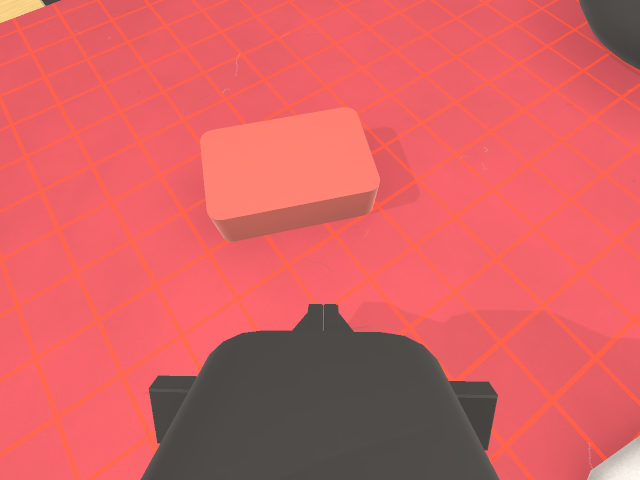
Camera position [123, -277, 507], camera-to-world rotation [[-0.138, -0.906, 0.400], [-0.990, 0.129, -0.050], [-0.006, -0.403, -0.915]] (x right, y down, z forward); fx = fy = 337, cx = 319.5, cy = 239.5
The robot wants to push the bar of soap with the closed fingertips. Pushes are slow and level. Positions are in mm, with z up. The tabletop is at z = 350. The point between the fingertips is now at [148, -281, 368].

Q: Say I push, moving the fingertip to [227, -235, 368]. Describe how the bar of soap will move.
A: It slides, and turns clockwise by about 35° (seen from above).

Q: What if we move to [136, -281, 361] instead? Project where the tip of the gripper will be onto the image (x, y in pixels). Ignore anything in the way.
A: [327, 353]

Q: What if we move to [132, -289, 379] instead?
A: [351, 355]

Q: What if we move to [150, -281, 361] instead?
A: [322, 319]

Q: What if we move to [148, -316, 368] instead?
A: [407, 307]
